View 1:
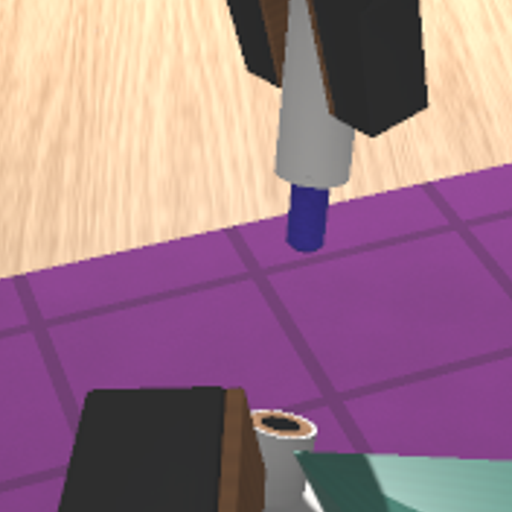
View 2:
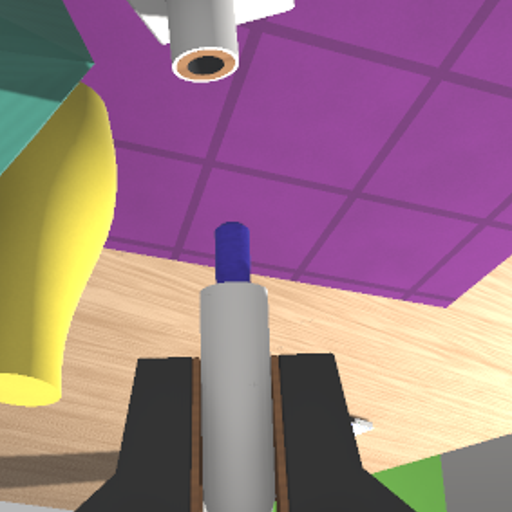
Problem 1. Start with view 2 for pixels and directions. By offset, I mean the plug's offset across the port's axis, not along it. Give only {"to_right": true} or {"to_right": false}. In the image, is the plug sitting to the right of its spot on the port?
{"to_right": true}

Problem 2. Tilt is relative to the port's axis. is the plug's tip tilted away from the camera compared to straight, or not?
yes

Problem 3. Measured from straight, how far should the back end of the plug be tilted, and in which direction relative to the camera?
9.1°, away from the camera

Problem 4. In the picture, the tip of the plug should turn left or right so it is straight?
left
